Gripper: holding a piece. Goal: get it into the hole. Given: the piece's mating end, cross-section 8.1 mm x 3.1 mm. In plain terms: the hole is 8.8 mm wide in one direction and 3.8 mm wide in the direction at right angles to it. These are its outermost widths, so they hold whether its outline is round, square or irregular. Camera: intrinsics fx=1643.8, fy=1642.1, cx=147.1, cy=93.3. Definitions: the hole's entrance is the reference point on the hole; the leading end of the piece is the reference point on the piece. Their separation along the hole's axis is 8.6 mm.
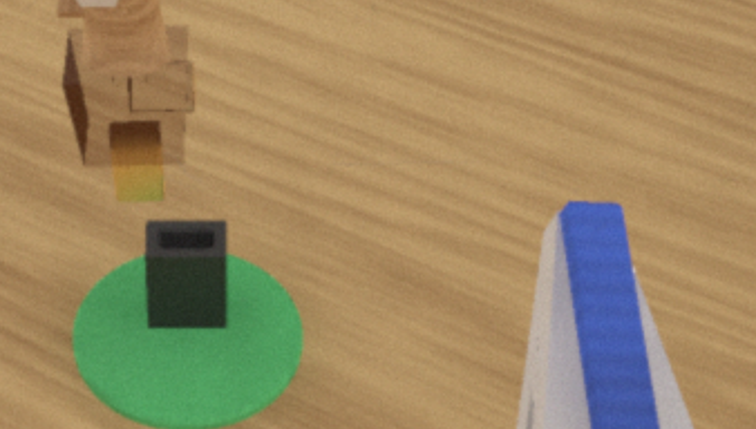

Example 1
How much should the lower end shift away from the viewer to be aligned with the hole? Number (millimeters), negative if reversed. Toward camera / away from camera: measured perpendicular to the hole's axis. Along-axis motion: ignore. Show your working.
Lower end at (141, 195), hole at (185, 238)
Gap along the axis ≈ 8.6 mm
Pushed straight in, it lands at (142, 232)
Its miss has a component of 7.9 px away from the viewer
Scale that way ≈ 4.36 px/mm
Offset = 7.9 / 4.36 = 1.8 mm
Answer: -1.8
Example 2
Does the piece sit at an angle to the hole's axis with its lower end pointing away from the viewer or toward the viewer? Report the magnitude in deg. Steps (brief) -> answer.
If it were straight, the piece would be seen about 45° from end-on
It's seen about 47° from end-on
Its back end leans 47 - 45 = 2° away from the viewer, so its lower end points toward the viewer
Answer: toward, 2 deg
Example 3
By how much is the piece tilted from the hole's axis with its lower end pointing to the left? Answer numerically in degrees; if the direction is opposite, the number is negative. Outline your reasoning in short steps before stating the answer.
Lower end at (141, 195)
30 mm back along its center line: (126, 52)
If it were straight, that would be at (134, 55)
The difference has a component of 8.5 px to the left
At about 6.6 px/mm, that's 8.5 / 6.6 = 1.3 mm
Its back end leans asin(1.3 / 30) = 2° that way, so its lower end points to the right
Answer: -2
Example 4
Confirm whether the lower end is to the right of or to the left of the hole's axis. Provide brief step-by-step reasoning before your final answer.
Lower end at (141, 195), hole at (185, 238)
Gap along the axis ≈ 8.6 mm
Pushed straight in, it lands at (142, 232)
Its miss has a component of 43.0 px to the left
Scale that way ≈ 6.01 px/mm
Offset = 43.0 / 6.01 = 7.2 mm
Answer: left
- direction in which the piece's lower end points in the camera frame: [0.07, 0.76, 0.64]
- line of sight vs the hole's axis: 44 deg
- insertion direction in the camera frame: [0.03, 0.75, 0.66]
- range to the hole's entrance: 27.4 cm
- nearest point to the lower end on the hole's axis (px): (185, 202)
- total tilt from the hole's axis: 3 deg
